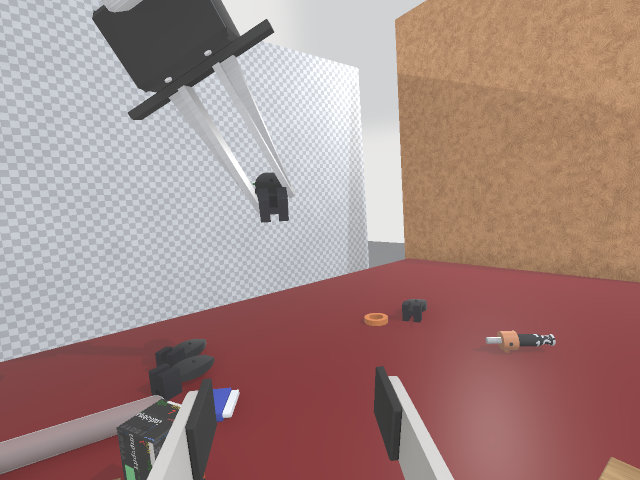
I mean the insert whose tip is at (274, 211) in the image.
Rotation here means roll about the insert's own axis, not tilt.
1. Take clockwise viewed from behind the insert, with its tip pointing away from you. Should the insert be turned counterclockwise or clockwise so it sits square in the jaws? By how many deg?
28.4° clockwise

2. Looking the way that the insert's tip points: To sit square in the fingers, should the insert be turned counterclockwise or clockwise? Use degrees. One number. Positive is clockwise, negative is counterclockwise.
28.4

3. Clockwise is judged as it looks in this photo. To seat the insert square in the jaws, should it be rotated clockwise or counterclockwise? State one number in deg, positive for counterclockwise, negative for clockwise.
28.4
